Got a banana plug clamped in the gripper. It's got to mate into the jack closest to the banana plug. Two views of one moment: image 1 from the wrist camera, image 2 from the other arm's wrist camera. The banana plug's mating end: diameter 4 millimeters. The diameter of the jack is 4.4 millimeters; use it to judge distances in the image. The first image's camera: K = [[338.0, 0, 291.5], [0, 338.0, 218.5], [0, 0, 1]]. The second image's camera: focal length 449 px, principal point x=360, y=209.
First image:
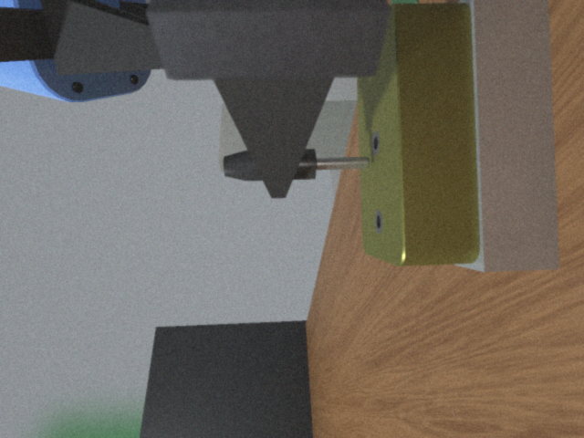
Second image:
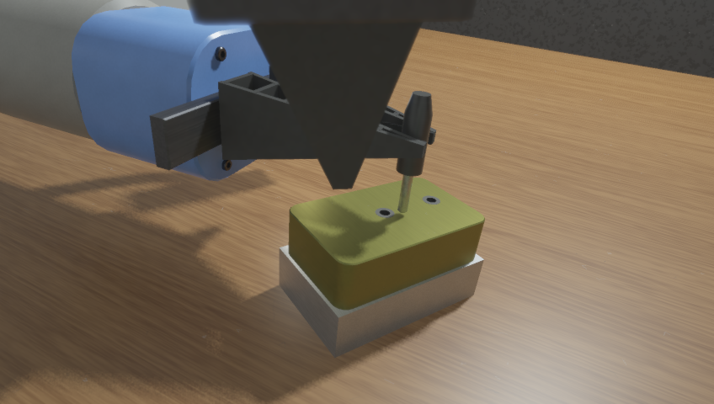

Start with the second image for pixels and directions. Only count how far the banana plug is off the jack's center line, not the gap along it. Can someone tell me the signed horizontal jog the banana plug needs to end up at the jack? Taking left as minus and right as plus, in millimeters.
-6.8 mm
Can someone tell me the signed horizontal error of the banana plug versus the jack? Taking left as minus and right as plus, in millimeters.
+6.8 mm
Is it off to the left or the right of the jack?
right
